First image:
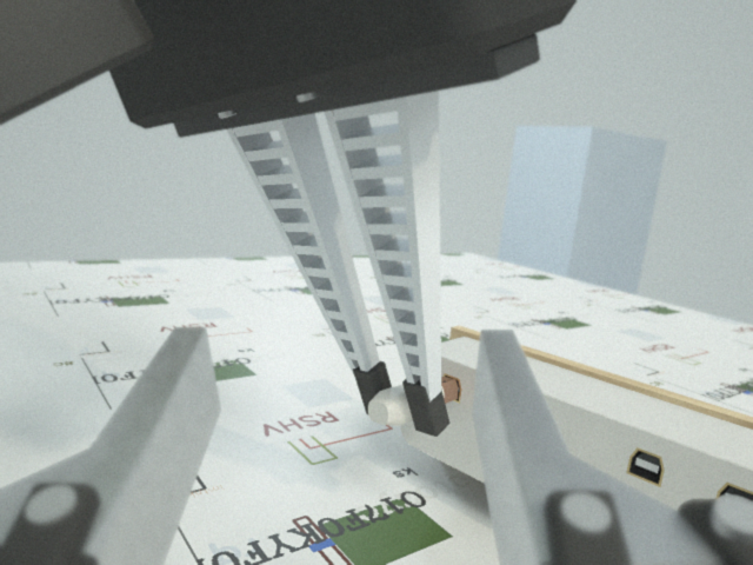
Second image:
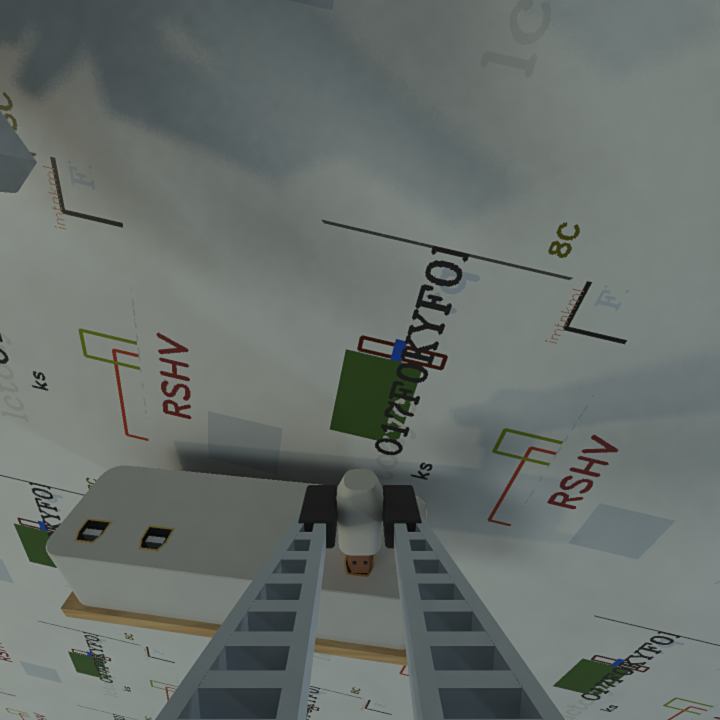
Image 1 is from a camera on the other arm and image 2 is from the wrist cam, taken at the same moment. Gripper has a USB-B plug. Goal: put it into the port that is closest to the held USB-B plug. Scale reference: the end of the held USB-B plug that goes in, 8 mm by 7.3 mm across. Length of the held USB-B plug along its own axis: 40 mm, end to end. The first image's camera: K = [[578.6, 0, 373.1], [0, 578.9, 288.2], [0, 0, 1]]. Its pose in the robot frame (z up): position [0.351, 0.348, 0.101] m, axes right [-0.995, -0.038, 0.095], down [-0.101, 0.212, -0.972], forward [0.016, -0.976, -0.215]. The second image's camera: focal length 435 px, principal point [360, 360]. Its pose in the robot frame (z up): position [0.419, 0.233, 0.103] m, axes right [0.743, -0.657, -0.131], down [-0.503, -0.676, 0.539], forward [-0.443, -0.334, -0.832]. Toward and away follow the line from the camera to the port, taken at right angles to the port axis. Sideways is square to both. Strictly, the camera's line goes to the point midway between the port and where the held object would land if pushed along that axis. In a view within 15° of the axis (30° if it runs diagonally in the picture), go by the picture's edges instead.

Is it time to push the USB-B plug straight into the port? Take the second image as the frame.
Not yet. Twist the USB-B plug 8° clockwise, as seen from its tail end. Then guide it straight in.
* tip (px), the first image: [449, 387]
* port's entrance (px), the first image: [450, 387]
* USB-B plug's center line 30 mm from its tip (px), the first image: [397, 405]
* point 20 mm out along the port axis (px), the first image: [417, 399]
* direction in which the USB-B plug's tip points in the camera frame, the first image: [0.69, -0.09, 0.72]
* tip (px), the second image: [360, 562]
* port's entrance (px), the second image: [359, 562]
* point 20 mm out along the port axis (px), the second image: [358, 523]
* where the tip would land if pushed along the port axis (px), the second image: [360, 562]
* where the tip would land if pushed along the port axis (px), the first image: [449, 386]
